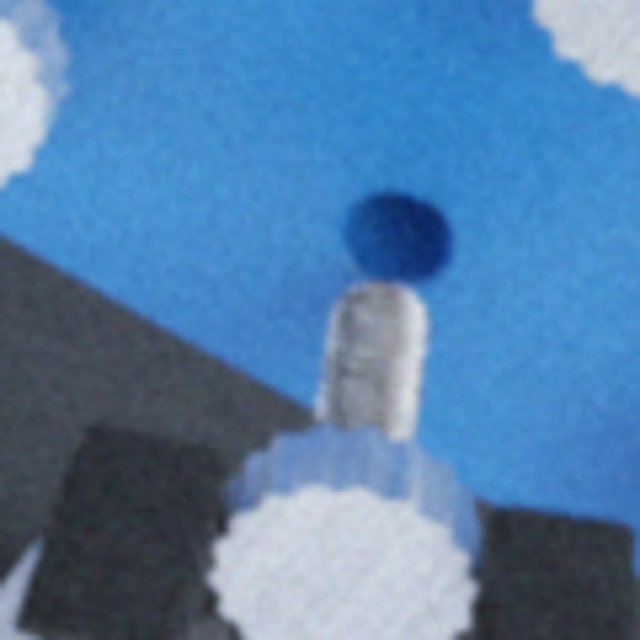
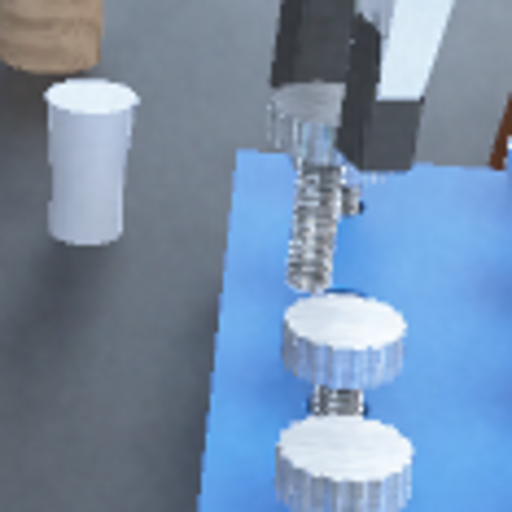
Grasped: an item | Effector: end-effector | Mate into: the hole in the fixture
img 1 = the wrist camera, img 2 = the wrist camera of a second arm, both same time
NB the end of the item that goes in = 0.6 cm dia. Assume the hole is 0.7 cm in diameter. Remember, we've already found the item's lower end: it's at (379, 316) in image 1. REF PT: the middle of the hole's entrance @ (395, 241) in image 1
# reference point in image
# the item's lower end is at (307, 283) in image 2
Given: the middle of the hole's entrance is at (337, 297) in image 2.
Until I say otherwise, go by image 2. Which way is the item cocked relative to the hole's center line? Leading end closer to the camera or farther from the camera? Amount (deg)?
1.3 deg farther
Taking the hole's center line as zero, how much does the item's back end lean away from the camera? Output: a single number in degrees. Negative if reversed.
-1.3
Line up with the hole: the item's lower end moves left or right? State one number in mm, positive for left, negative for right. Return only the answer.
-4.1
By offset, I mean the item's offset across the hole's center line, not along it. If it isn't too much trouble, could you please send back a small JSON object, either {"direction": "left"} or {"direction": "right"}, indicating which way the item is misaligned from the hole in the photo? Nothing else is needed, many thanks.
{"direction": "left"}
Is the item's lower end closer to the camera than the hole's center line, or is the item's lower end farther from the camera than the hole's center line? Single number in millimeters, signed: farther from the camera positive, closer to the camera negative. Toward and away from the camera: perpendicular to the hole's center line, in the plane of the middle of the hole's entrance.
-1.7
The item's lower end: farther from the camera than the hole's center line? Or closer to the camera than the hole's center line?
Closer
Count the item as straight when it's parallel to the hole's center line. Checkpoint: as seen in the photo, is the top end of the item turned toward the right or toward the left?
right
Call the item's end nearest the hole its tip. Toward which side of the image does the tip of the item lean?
Left
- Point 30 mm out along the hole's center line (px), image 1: (333, 563)
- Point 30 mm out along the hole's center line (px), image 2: (357, 81)
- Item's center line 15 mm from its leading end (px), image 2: (319, 178)
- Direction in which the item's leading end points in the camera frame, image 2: [-0.10, 0.91, 0.39]
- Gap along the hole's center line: 2.3 mm
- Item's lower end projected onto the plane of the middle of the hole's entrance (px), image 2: (306, 299)
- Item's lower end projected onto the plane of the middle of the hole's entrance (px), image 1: (383, 295)
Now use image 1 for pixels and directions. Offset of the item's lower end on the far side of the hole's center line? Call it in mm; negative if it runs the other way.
+4.4
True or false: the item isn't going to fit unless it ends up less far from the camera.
True
